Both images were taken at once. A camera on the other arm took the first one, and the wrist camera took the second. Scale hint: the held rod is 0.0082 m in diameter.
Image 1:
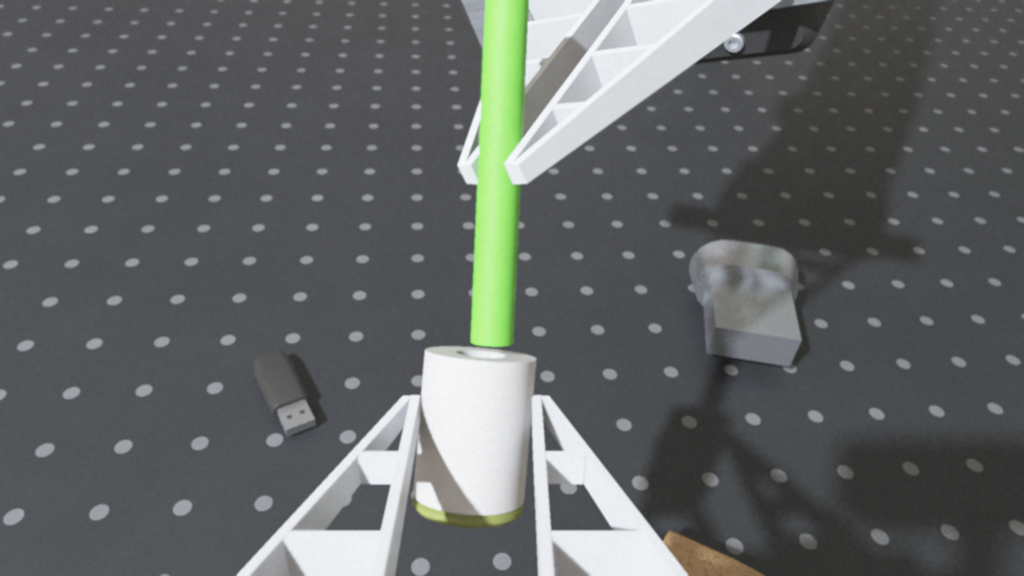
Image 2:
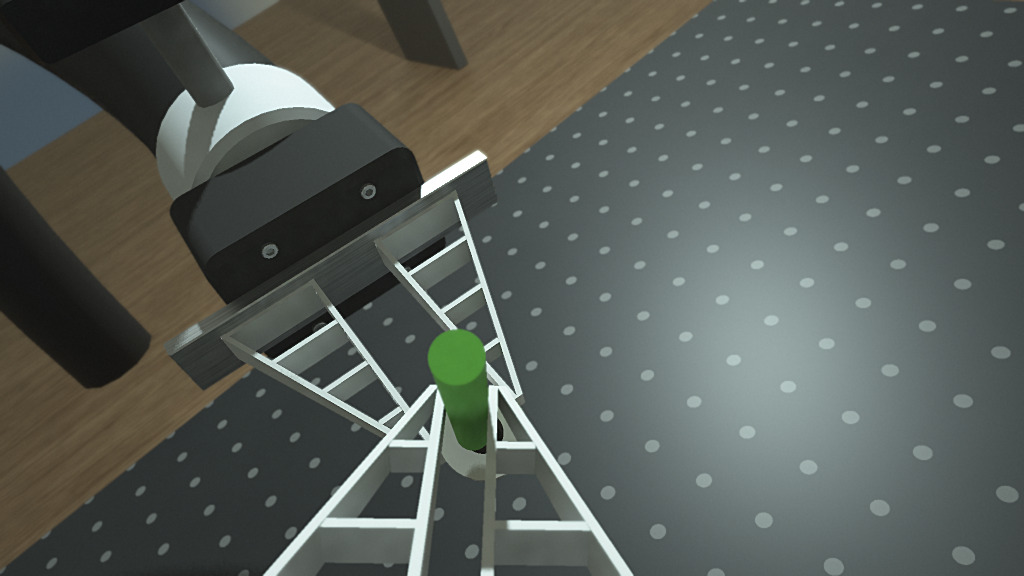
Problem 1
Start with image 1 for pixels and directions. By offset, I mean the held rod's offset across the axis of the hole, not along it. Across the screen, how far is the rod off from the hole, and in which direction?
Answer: 2 mm to the right
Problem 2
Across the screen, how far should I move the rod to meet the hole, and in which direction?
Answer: 2 mm to the left
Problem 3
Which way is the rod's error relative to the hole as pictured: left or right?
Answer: Right
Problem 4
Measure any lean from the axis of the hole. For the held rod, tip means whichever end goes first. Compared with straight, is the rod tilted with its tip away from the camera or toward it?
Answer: It's tilted with its tip away from the camera.
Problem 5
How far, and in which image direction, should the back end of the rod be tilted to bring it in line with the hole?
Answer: 2° to the right
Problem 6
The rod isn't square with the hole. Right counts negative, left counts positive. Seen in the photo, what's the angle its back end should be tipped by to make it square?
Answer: -2°
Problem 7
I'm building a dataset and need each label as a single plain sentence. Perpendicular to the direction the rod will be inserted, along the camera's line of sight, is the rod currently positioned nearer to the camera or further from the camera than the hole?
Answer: It is positioned nearer to the camera.
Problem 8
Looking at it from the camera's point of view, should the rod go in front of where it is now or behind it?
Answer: behind
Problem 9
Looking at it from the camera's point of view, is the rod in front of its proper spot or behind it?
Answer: front
